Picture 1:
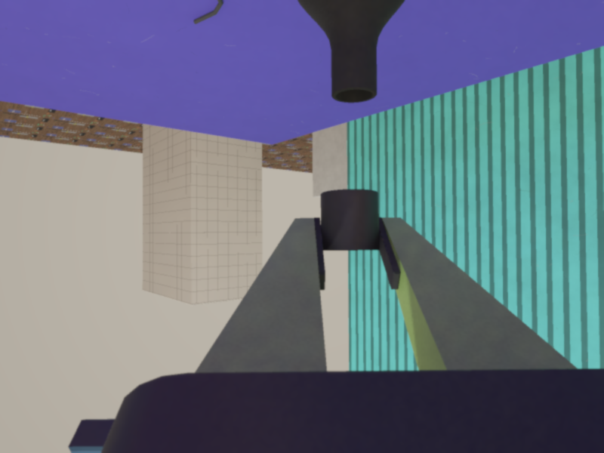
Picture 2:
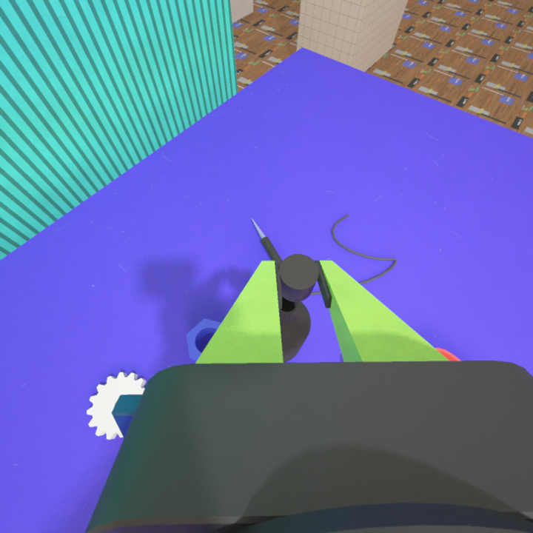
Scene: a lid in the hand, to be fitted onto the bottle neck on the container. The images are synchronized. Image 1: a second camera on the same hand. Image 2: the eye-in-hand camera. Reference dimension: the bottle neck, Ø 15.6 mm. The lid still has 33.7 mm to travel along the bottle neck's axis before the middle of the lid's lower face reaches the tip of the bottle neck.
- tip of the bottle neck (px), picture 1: [354, 96]
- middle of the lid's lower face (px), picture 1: [349, 193]
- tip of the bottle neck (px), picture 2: [286, 302]
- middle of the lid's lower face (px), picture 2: [295, 285]
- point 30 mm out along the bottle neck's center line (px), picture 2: [290, 284]
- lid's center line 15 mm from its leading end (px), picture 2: [298, 274]
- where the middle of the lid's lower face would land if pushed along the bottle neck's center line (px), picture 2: [290, 305]
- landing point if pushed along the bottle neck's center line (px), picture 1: [348, 93]

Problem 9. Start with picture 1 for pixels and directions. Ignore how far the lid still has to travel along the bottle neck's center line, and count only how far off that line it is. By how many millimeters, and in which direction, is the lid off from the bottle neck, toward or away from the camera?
2.5 mm toward the camera
